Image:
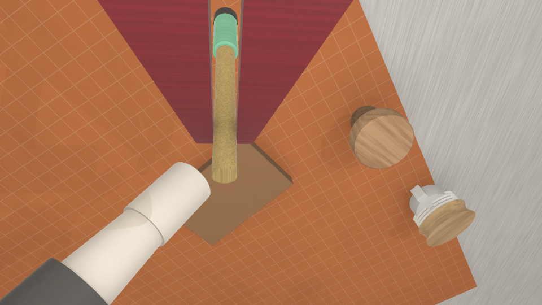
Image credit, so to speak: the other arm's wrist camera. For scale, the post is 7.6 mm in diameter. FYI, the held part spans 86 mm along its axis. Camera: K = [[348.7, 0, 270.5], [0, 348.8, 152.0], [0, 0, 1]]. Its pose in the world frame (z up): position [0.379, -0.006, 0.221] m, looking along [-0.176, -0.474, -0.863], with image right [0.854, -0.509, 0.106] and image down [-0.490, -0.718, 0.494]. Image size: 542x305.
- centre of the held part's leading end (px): x=192, y=180
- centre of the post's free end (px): x=224, y=176
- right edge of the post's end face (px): x=237, y=176
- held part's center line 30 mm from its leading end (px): x=104, y=265
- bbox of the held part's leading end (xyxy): [173, 161, 211, 198]
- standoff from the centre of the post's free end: 5.0 mm
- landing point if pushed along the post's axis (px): x=193, y=165
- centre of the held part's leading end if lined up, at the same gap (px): x=224, y=190
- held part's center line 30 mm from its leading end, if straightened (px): x=183, y=292
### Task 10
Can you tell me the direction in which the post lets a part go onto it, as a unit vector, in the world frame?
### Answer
[0.21, 0.31, -0.93]
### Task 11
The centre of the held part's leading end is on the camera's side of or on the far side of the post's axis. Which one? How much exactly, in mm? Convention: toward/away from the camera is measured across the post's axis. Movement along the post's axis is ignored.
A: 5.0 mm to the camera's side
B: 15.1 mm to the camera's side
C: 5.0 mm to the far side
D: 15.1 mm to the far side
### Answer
A
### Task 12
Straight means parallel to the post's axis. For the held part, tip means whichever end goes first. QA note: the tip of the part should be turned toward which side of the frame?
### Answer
Left
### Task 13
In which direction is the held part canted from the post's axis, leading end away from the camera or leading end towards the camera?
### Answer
away
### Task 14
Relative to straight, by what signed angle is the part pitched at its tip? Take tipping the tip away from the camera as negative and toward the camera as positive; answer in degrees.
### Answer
-4°
